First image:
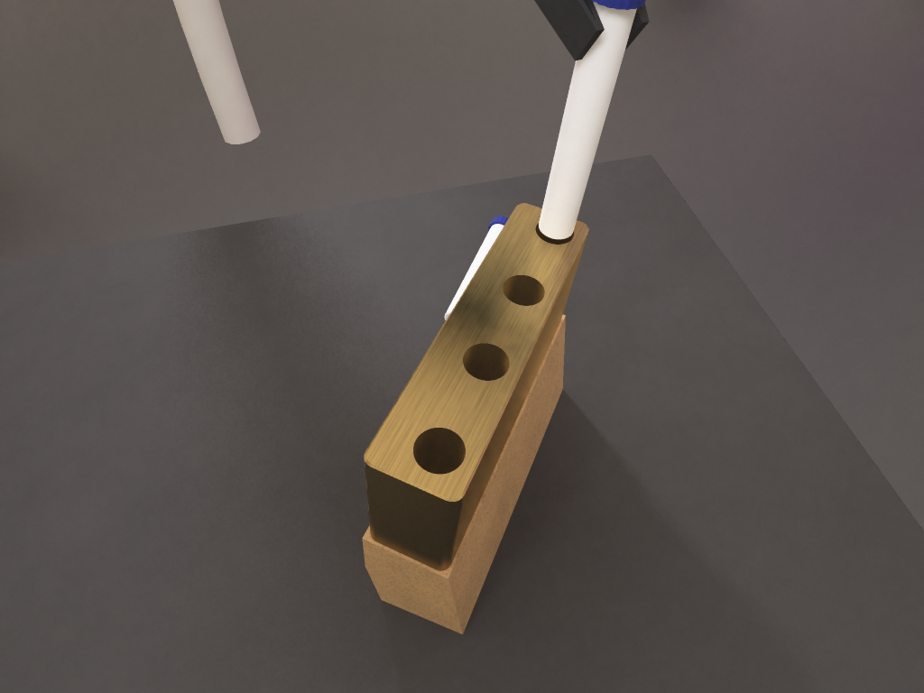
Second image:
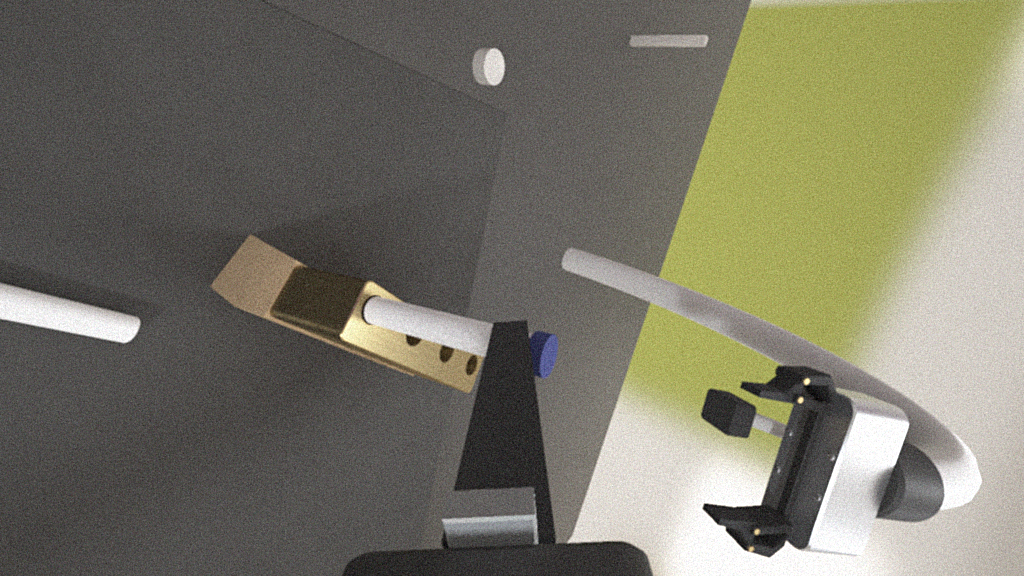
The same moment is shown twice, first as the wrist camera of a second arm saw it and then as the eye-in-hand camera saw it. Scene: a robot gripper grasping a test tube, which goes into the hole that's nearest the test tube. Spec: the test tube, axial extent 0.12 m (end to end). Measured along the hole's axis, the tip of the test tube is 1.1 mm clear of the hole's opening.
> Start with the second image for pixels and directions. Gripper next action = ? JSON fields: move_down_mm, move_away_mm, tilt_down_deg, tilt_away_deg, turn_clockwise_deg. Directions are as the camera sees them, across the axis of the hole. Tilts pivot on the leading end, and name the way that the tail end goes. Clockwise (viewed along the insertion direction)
{"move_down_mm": 0.2, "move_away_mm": 0.6, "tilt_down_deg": 0, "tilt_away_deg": 0, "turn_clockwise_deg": 0}

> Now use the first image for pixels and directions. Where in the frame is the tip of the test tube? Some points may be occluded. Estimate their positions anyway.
[555, 228]

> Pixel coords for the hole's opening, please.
[554, 231]

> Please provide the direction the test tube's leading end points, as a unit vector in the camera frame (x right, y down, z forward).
[-0.08, 0.62, 0.78]

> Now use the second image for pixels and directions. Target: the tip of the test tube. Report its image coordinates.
[374, 309]

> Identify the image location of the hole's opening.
[373, 310]

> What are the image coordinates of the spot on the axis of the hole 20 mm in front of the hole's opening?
[397, 316]

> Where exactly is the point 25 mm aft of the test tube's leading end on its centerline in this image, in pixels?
[404, 317]

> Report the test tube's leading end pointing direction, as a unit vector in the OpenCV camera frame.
[-0.88, -0.16, 0.45]

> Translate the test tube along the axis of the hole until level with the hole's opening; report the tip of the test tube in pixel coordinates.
[373, 309]

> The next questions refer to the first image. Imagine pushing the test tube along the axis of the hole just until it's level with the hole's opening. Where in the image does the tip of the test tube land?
[555, 230]
